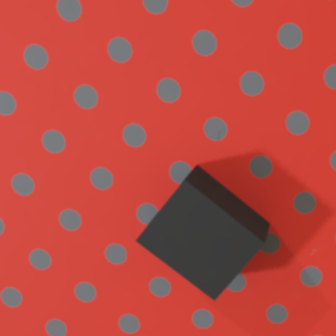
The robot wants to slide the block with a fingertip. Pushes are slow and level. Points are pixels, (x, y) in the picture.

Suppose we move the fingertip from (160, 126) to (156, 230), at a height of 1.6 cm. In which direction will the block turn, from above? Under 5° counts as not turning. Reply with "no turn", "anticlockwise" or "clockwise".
anticlockwise
